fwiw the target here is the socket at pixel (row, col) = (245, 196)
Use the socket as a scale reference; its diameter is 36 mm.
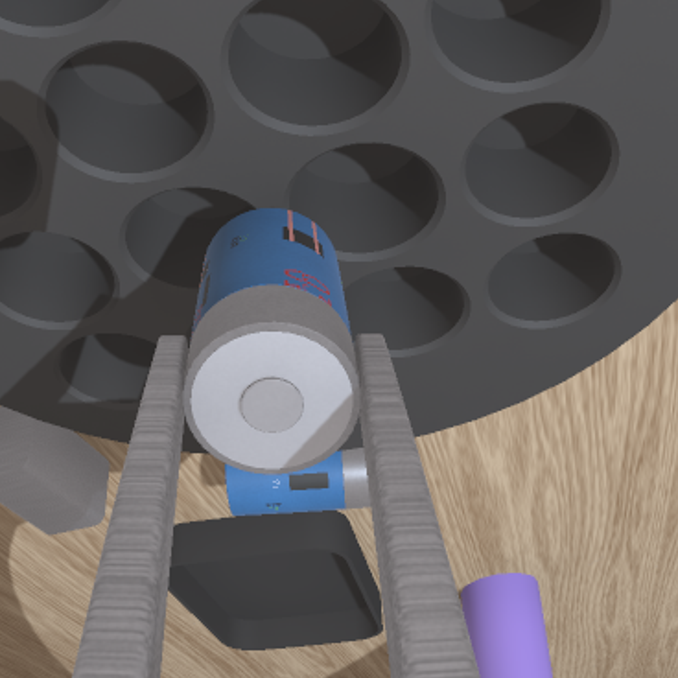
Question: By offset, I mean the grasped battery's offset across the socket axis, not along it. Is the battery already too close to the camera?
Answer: No

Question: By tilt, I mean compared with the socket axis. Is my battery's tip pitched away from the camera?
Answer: Yes.

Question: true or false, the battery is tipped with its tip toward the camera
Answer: false

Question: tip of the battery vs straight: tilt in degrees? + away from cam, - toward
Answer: +24°

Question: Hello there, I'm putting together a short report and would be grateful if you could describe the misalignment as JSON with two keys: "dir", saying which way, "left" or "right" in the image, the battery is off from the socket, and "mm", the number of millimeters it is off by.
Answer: {"dir": "right", "mm": 18}

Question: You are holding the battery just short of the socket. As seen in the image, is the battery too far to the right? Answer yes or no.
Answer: Yes
